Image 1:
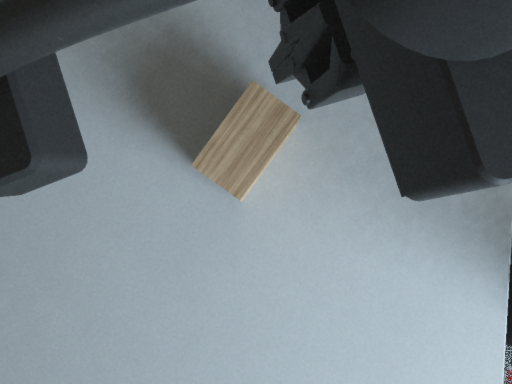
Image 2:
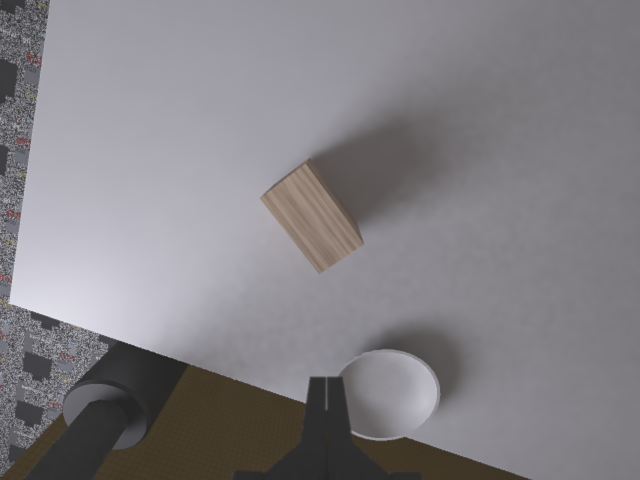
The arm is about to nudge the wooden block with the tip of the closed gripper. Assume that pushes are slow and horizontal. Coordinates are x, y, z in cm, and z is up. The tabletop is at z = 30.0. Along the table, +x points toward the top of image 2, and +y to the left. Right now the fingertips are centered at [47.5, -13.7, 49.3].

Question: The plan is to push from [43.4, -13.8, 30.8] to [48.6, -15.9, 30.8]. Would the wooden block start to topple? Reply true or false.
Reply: false
